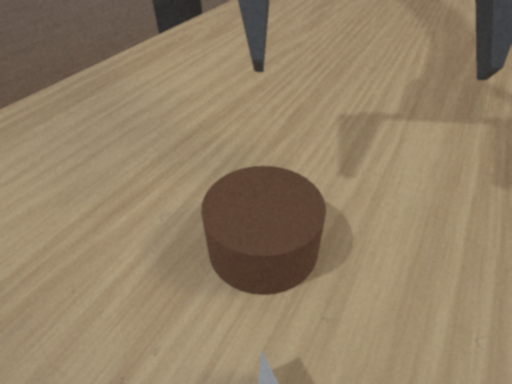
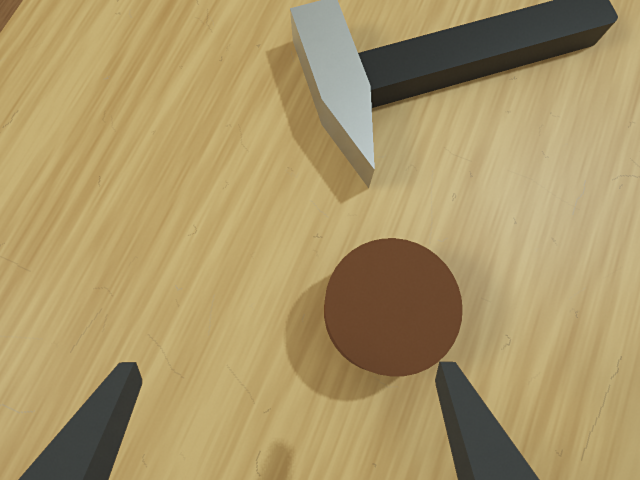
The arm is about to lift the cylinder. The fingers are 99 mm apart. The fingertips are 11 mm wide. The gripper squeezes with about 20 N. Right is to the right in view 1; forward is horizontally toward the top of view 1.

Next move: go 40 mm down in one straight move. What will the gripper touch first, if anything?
Nothing
